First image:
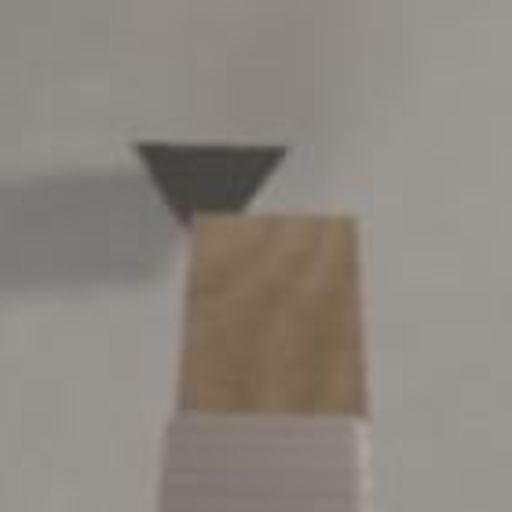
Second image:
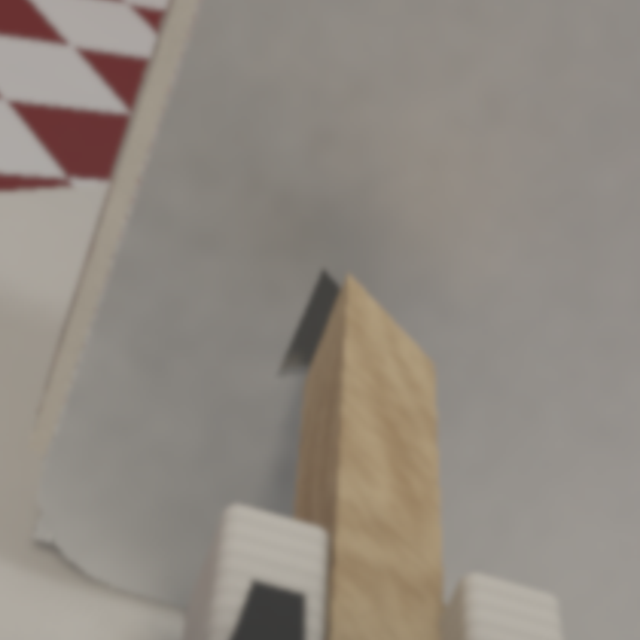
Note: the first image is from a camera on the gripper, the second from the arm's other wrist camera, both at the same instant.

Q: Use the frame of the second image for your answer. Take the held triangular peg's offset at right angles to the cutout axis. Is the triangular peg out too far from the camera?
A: No
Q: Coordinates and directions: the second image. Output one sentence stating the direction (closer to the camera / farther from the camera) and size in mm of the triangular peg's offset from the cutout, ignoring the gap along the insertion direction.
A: The triangular peg is 5.6 mm closer to the camera.
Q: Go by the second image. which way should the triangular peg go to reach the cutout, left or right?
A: left
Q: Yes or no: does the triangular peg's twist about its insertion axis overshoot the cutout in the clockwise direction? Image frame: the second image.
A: No
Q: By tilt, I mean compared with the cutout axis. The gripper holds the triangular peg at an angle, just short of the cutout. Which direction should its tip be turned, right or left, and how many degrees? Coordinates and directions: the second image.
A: Left, 3 degrees
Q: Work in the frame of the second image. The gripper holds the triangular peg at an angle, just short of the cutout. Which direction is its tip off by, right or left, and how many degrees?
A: Right, 3 degrees
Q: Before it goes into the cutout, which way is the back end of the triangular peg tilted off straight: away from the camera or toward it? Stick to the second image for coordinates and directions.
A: The back end is tilted 2° away from the camera.
